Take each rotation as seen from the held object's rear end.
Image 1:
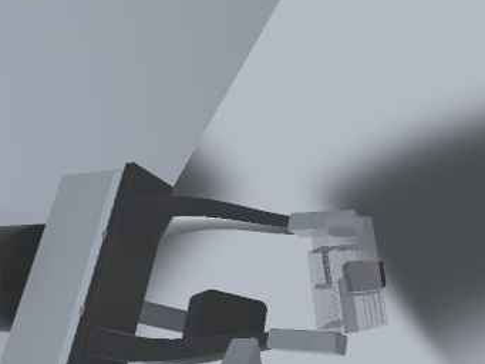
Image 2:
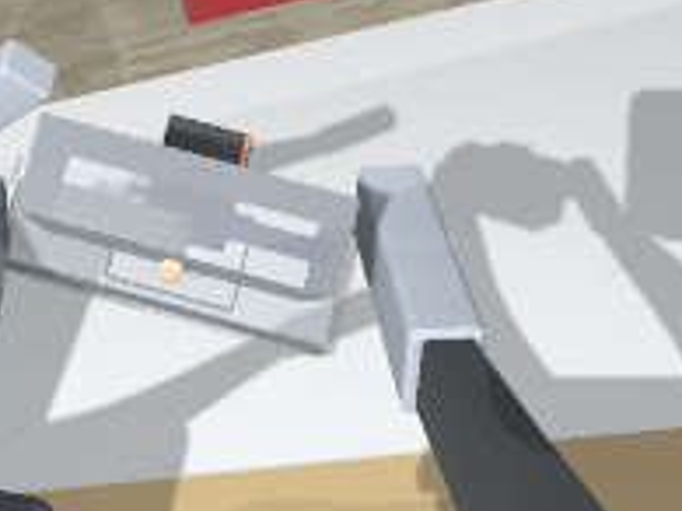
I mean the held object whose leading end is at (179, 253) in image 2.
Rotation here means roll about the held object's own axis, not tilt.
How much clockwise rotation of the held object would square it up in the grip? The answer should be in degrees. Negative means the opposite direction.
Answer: -17
